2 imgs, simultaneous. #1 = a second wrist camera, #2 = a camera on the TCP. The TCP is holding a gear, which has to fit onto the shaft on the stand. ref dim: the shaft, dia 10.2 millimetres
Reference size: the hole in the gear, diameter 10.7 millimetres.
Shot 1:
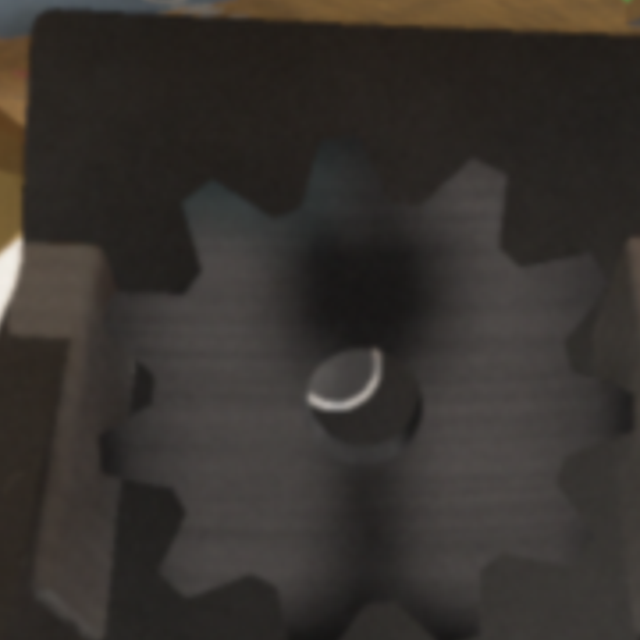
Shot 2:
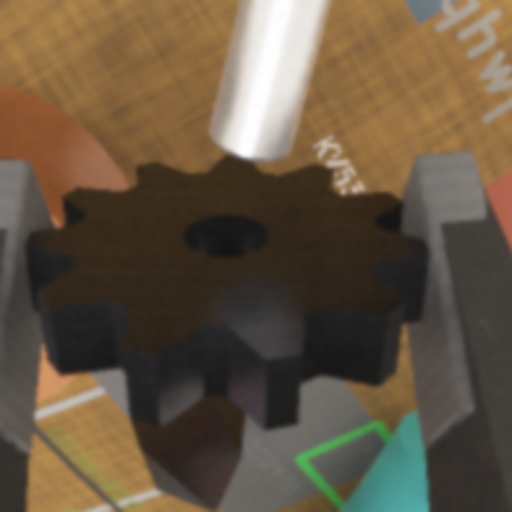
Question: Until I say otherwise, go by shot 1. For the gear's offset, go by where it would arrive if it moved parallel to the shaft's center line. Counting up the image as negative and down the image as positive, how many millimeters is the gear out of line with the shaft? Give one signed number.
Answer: +1.8 mm

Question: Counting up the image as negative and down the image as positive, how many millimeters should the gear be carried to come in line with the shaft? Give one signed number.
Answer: -1.8 mm

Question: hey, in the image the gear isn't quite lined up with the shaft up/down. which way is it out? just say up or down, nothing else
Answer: down

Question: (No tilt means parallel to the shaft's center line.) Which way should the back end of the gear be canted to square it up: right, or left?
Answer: It should be canted right.

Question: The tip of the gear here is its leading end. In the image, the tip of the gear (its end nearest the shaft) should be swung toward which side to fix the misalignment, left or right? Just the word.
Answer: left
